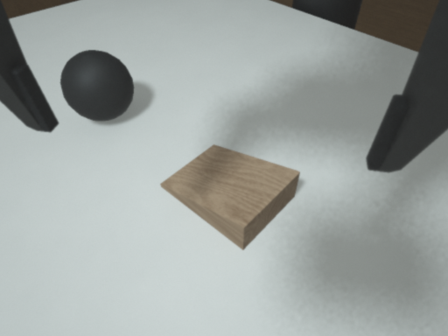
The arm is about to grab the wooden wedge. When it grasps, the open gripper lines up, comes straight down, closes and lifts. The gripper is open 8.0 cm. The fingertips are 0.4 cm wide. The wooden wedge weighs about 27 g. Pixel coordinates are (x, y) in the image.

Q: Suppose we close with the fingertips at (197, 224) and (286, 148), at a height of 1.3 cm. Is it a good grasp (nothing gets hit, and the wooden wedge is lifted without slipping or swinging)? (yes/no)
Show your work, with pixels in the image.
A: Way in: clear.
The fingers overlap it by 0.4 cm from their tips.
Width at the pads: 4.9 cm
Once gripped, the pads press on it head-on.
Weight: about 27 g
Center of mass: (237, 190), 0.3 cm horizontally from the middle of where it's gripped
The pads can hold that.
Answer: yes
